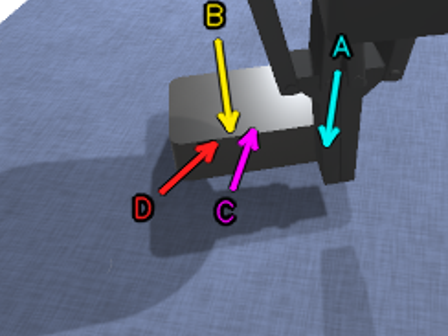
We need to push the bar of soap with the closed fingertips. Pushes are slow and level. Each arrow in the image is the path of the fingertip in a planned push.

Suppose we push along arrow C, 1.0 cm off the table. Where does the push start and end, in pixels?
From [233, 188] to [253, 131]

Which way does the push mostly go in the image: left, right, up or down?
up

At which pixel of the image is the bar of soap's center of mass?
[253, 116]

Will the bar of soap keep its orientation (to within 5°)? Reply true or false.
true
